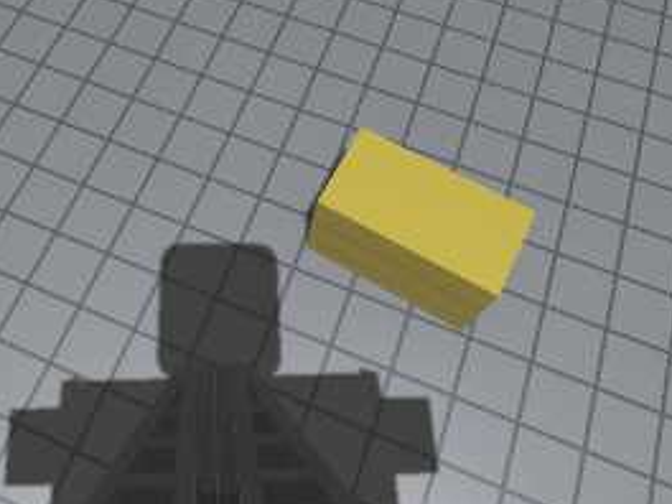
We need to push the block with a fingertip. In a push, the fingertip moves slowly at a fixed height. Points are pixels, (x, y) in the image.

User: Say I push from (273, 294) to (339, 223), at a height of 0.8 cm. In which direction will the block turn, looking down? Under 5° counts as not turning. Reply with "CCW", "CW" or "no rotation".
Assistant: CW
